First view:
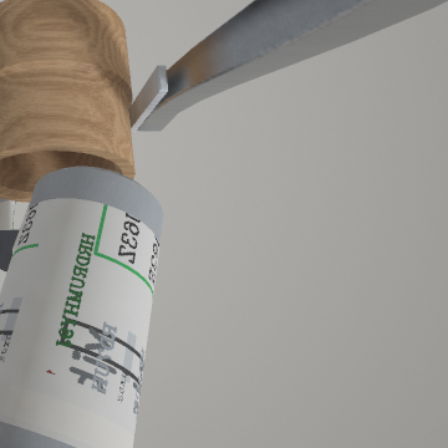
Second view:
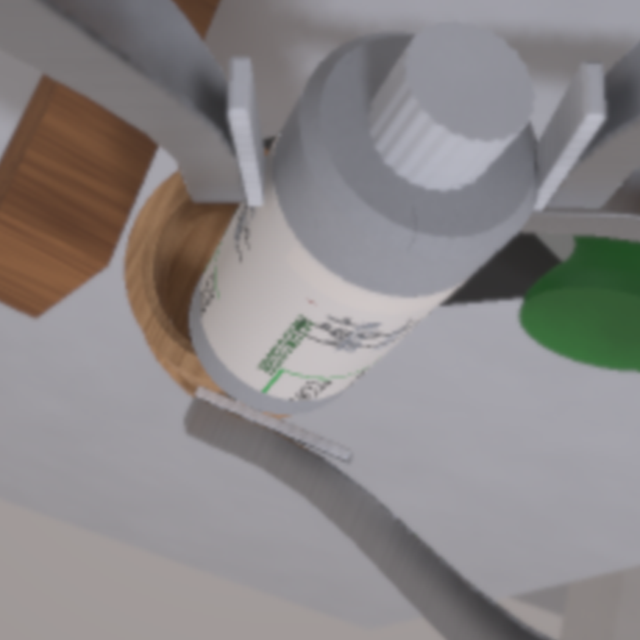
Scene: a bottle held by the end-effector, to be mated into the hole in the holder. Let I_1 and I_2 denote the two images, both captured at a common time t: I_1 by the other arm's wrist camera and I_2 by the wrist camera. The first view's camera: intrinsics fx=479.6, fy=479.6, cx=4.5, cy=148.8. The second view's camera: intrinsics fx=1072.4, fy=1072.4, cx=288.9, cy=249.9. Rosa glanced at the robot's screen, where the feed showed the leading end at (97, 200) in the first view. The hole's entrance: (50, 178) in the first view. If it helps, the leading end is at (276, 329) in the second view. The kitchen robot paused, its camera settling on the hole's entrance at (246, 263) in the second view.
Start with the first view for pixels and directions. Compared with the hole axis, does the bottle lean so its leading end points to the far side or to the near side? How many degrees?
Far side, 15°
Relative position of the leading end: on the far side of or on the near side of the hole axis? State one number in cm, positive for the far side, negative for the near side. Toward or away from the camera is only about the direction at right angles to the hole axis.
-1.06
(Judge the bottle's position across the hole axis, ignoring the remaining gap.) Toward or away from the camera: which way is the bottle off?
Toward the camera
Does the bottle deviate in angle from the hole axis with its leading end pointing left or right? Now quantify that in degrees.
Right, 15°
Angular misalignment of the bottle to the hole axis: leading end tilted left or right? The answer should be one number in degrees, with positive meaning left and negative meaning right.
-15
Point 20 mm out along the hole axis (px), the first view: (52, 246)
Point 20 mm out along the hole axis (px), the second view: (238, 236)
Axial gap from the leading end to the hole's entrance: 1.03 cm
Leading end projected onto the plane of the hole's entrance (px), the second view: (278, 339)
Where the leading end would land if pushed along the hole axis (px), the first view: (95, 163)
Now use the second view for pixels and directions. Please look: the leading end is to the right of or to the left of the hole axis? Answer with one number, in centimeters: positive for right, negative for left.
0.64
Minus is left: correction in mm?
-6.4 mm
